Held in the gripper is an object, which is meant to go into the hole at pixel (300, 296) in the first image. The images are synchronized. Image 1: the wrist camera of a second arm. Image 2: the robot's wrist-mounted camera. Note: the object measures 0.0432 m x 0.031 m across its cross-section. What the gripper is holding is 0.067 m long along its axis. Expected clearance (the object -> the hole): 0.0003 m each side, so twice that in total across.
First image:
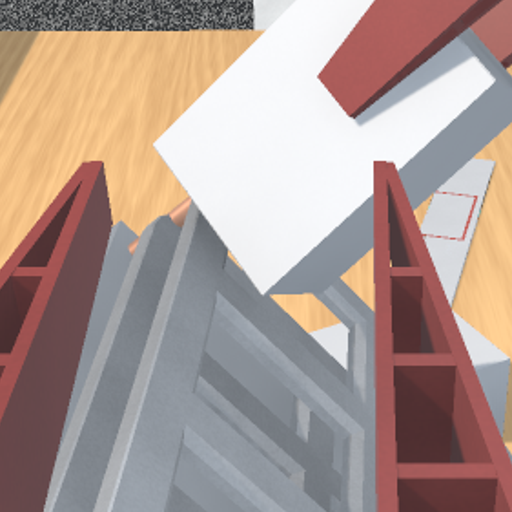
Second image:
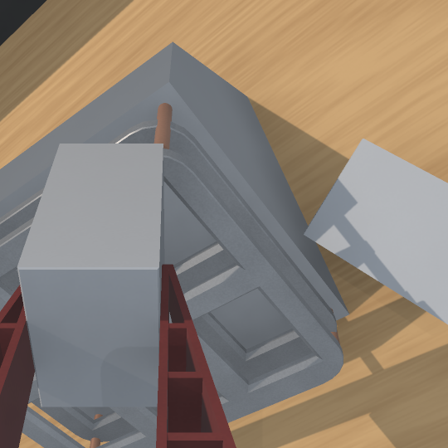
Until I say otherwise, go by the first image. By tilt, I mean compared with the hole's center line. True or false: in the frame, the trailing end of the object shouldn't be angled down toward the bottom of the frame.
False

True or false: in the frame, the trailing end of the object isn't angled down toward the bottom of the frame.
True

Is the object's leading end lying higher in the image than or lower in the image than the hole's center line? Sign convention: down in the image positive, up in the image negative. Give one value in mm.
-23

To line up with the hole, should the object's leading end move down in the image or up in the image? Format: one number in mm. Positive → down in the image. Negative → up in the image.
23

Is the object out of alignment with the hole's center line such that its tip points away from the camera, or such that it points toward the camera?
toward

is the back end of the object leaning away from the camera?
yes

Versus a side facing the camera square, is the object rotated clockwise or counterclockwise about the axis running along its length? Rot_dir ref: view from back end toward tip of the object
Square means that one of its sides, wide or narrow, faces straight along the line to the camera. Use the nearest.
clockwise

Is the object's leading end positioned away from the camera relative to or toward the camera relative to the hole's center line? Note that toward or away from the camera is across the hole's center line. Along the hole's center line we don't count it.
toward

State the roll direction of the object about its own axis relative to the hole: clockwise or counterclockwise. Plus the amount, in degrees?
clockwise, 37 degrees

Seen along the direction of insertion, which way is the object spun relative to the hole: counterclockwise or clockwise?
It's spun clockwise.
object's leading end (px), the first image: (238, 222)
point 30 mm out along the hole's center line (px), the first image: (397, 225)
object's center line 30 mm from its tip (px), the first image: (331, 134)
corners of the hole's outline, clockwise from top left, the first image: (244, 203), (361, 319), (359, 394), (229, 269)
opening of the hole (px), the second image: (163, 249)
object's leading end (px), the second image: (115, 206)
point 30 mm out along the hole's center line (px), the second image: (159, 309)
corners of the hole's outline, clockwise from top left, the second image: (85, 228), (160, 181), (237, 269), (165, 307)
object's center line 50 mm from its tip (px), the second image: (101, 300)
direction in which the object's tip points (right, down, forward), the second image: [0.00, -0.60, 0.80]
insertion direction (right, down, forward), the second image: [0.03, -0.68, 0.74]
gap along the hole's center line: 3 mm
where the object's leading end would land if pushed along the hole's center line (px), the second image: (116, 201)
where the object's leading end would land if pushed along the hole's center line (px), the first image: (229, 229)

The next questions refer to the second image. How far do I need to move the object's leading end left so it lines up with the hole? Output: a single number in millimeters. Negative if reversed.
-17

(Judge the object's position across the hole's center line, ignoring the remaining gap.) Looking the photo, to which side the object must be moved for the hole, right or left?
Right
